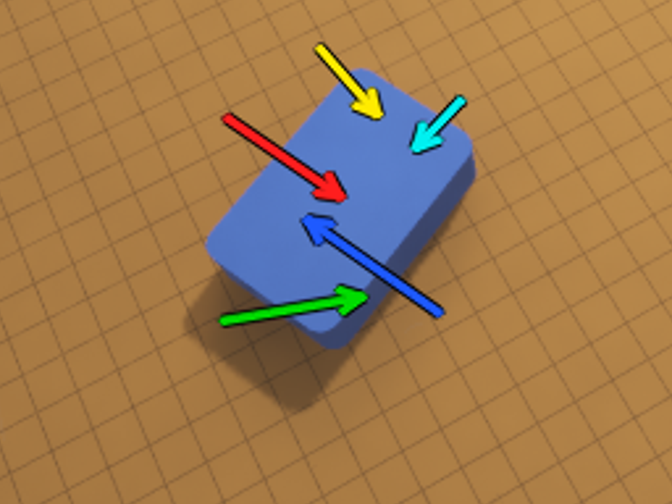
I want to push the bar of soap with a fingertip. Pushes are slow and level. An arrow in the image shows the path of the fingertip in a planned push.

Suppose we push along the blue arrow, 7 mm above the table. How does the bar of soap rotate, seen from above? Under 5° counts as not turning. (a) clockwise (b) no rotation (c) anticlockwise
a

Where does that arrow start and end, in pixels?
From (438, 312) to (307, 220)
